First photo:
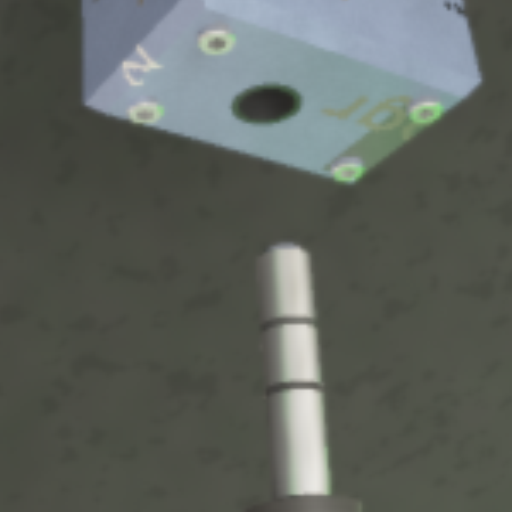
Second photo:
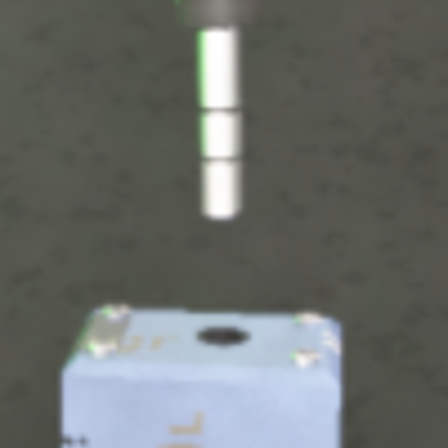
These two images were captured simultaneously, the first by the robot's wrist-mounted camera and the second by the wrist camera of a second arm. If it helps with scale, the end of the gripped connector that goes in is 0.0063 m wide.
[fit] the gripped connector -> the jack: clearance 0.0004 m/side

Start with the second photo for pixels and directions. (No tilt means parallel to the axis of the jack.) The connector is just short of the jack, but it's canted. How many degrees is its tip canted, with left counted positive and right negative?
-2°
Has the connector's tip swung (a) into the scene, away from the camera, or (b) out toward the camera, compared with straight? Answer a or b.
b
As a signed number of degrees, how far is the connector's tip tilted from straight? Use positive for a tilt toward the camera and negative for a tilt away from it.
+3°
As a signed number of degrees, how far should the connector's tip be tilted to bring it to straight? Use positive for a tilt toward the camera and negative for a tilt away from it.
-3°
